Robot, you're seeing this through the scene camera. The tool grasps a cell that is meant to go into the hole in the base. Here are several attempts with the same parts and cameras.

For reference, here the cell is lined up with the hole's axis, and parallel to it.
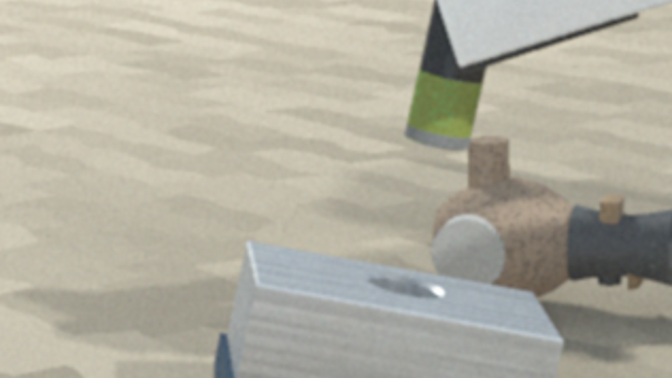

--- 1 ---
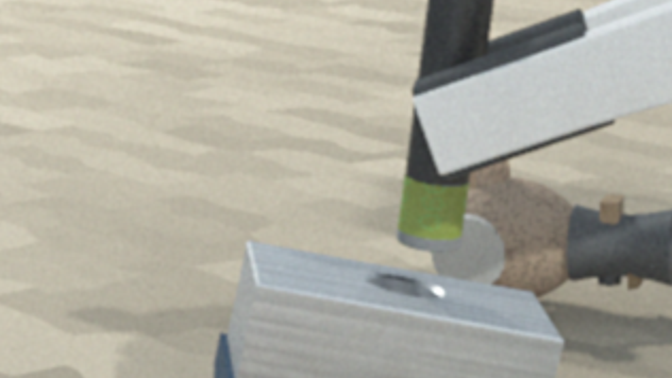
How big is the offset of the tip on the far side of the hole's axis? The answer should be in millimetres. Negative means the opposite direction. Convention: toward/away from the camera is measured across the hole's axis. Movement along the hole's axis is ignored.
3
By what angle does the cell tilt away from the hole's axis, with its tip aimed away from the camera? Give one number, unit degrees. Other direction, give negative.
3.5
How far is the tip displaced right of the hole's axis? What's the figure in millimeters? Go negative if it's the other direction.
2
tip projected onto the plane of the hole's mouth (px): (419, 284)

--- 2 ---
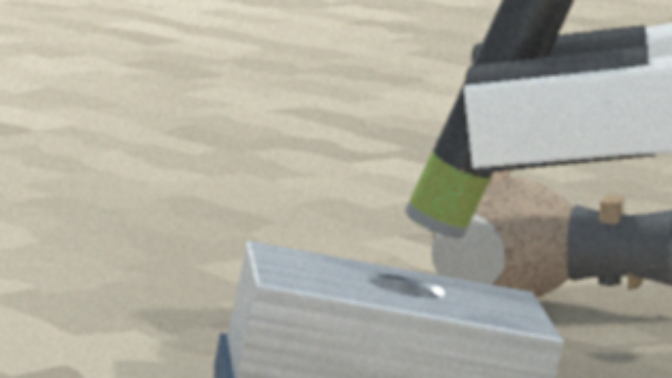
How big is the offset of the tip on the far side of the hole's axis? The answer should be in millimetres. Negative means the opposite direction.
2
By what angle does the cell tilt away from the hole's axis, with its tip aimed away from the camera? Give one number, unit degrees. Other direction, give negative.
3.4
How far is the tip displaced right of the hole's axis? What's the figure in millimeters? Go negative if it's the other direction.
2
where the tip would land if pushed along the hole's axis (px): (419, 286)
